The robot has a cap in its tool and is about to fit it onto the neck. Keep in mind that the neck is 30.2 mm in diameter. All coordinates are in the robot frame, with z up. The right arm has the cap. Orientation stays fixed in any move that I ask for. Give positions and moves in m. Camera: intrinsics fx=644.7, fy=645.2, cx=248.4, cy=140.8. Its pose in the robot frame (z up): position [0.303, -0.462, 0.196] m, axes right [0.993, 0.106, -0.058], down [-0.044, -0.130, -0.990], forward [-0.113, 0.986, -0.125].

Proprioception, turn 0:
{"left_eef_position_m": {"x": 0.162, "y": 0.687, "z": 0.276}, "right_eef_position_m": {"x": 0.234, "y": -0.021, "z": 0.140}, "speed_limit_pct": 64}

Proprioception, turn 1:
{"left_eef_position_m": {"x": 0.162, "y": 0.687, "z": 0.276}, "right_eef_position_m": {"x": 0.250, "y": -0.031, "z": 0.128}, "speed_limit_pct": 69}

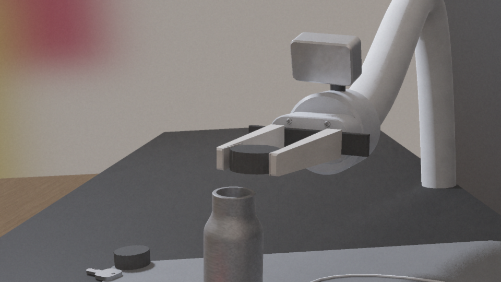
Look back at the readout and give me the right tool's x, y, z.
{"x": 0.250, "y": -0.031, "z": 0.128}

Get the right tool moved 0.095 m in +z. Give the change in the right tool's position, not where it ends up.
{"x": 0.000, "y": 0.000, "z": 0.095}
